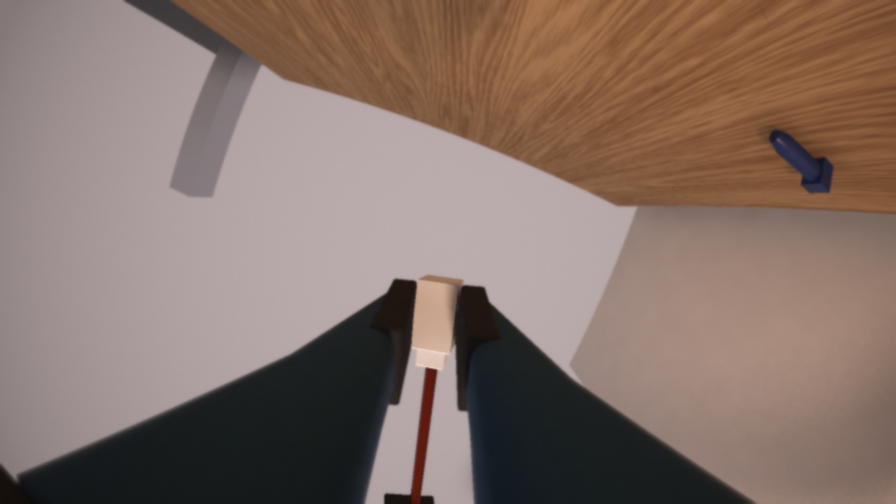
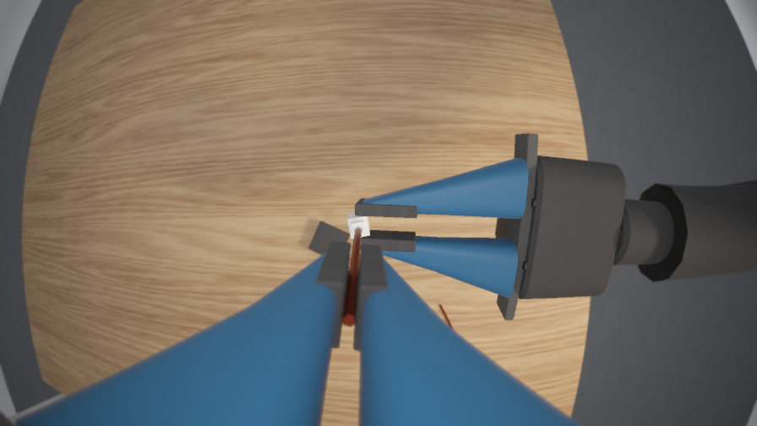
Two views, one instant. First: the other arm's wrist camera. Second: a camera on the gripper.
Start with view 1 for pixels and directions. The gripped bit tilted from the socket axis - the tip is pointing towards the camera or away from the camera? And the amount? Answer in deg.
0°

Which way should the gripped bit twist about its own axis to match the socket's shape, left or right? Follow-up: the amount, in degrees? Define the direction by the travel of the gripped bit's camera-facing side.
Unclear from this view: somewhere between 16° left and 18° right. I'd look again from closer, or from another side.

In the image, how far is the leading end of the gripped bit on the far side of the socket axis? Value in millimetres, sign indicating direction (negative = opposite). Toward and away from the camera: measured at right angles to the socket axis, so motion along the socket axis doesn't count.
0.0

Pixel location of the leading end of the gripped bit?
[431, 367]

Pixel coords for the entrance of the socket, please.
[431, 363]

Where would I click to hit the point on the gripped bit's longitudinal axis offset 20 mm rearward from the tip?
[424, 427]

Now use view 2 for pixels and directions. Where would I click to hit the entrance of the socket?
[358, 230]

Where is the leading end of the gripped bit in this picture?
[358, 230]

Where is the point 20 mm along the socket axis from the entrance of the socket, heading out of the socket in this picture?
[357, 241]

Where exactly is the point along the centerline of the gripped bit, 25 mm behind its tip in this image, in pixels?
[356, 245]

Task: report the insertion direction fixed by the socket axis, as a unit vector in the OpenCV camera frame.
[-0.04, -0.19, 0.98]

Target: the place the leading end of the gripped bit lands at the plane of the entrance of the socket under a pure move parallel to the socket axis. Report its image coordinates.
[358, 230]

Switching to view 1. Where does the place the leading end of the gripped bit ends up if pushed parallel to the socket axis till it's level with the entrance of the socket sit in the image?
[432, 363]
